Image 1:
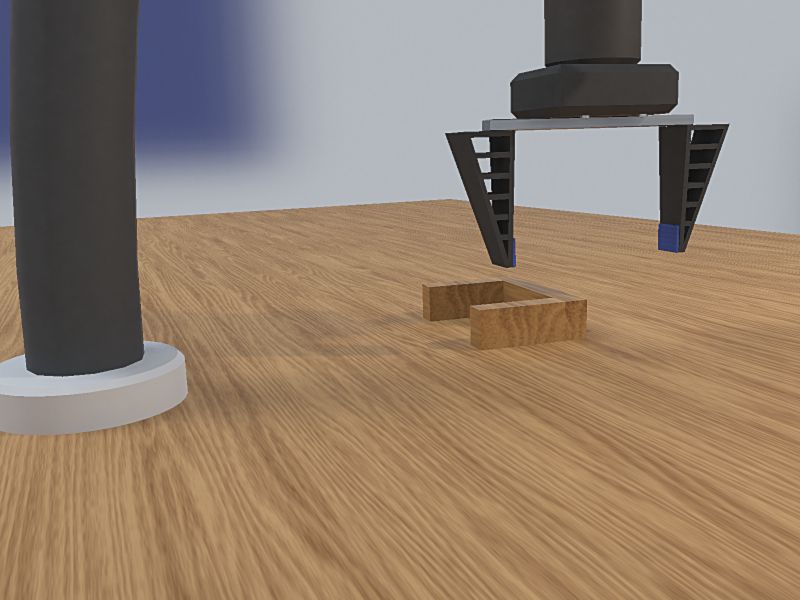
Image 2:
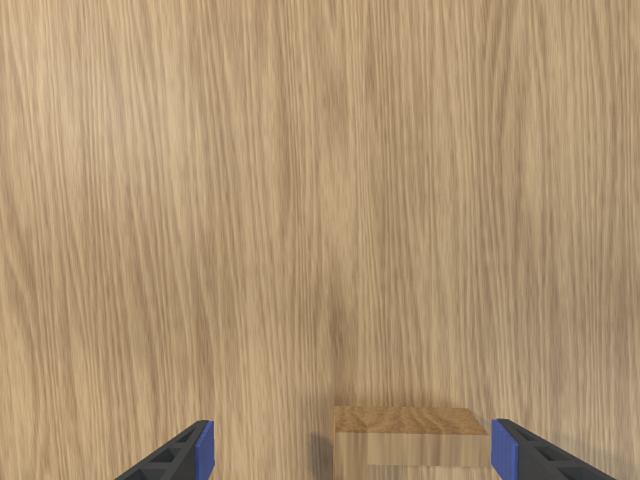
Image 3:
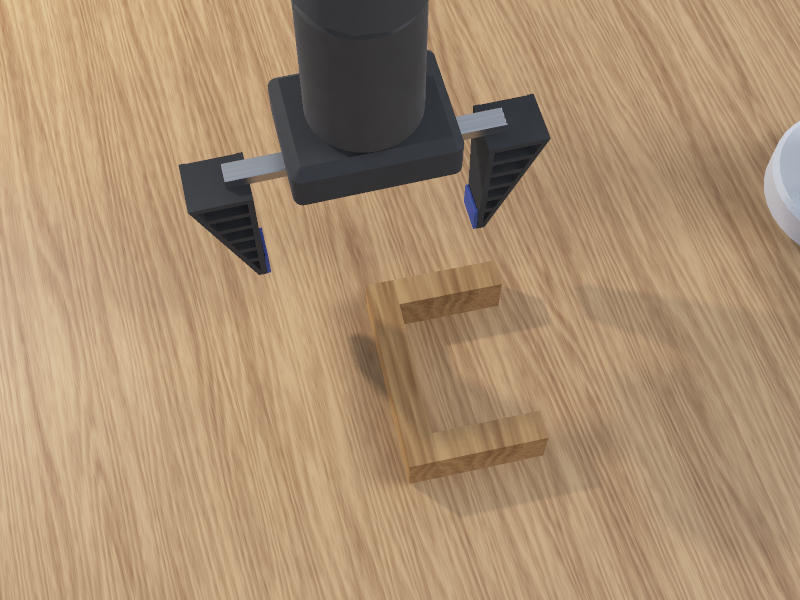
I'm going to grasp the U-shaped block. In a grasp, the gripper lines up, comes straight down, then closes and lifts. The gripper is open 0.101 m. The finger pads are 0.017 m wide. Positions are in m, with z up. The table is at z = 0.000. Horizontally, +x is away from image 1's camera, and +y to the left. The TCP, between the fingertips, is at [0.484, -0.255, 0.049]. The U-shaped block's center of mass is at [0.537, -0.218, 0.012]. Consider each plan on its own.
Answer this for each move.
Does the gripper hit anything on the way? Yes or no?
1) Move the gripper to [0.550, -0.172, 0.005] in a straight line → Yes
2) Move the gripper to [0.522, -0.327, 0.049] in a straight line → No
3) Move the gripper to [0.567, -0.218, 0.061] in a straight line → No
